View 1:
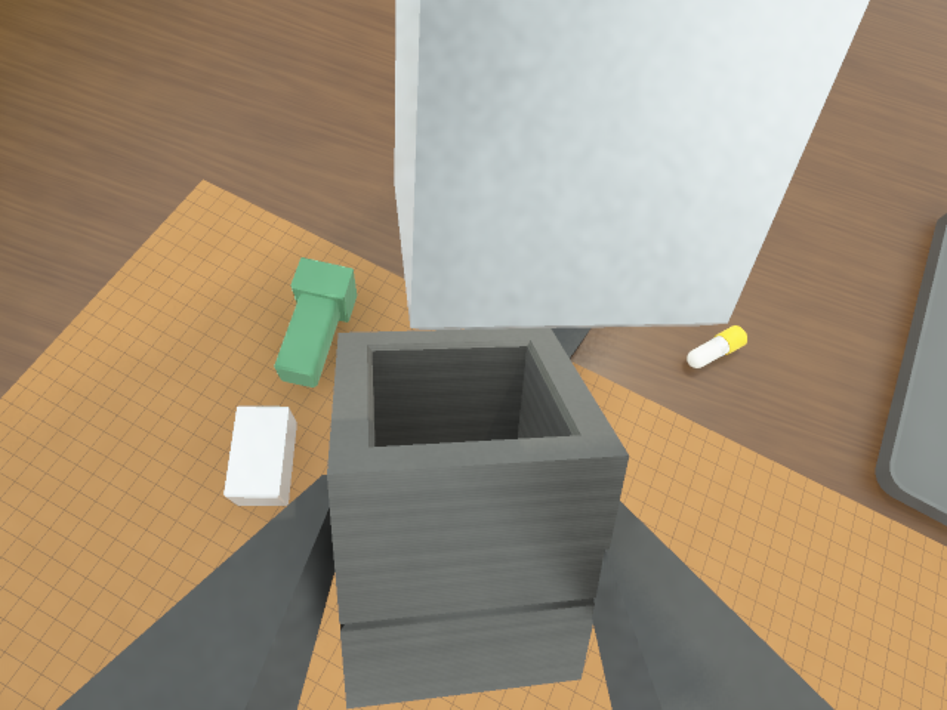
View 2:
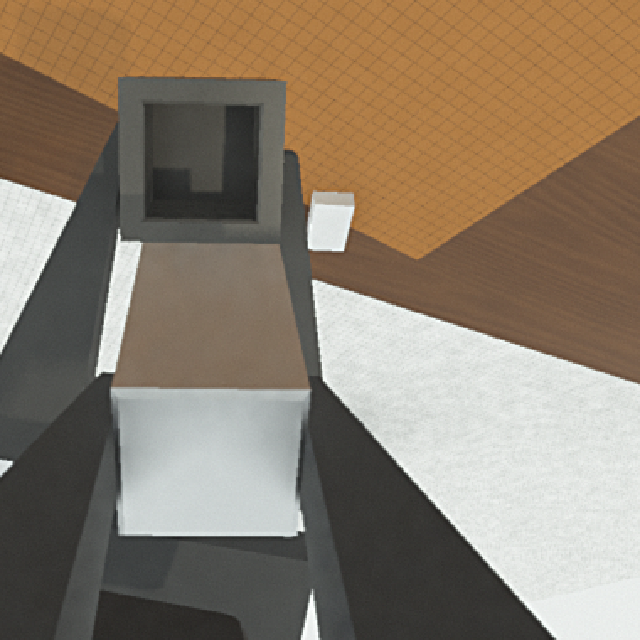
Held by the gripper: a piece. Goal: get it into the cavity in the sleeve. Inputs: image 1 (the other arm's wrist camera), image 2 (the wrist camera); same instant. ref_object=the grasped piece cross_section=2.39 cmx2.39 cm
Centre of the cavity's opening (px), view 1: x=462, y=385
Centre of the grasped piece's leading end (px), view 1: x=537, y=252
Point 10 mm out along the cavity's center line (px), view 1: x=465, y=320
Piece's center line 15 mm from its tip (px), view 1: x=569, y=70
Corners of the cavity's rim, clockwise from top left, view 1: x=371, y=346, x=527, y=342, x=574, y=432, x=374, y=443
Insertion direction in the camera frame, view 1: [-0.05, 0.88, 0.47]
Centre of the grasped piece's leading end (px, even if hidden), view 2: x=209, y=300
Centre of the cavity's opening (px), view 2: x=201, y=163
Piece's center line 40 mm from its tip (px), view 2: x=209, y=453
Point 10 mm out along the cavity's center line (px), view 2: x=200, y=170
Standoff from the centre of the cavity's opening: 27 mm
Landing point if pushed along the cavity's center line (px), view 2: x=210, y=261
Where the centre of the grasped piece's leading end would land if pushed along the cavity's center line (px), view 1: x=512, y=486
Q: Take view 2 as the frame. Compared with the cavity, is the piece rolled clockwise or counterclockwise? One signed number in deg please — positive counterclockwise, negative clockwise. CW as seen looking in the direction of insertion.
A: 0
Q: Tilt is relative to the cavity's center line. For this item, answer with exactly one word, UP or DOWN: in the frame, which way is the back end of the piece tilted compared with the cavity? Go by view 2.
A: DOWN
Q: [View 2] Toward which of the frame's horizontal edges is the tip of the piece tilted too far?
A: Toward the top edge
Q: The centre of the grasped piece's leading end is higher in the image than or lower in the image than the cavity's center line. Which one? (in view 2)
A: Lower
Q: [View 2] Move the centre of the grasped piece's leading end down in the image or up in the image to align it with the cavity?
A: Up
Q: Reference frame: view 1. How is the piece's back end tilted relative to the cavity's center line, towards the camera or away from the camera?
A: Towards
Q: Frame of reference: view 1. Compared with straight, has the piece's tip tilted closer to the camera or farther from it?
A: Farther from the camera.
